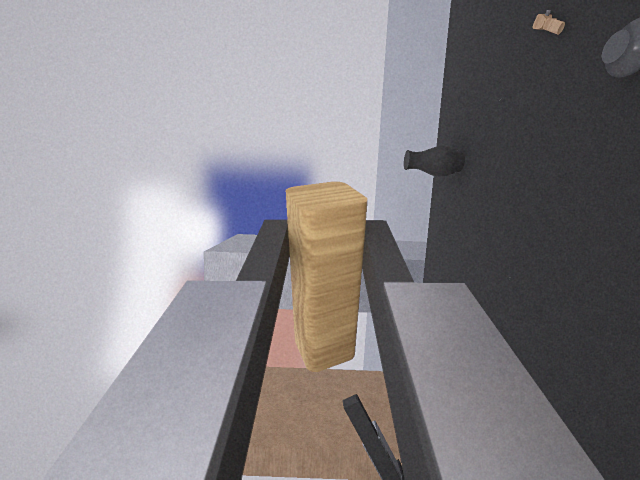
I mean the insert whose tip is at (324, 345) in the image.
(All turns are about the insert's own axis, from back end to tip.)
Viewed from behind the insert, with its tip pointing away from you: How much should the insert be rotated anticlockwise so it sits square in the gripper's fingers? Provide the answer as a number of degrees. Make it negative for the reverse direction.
-23
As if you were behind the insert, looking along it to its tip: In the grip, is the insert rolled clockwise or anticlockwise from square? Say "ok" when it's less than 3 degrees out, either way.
Anticlockwise
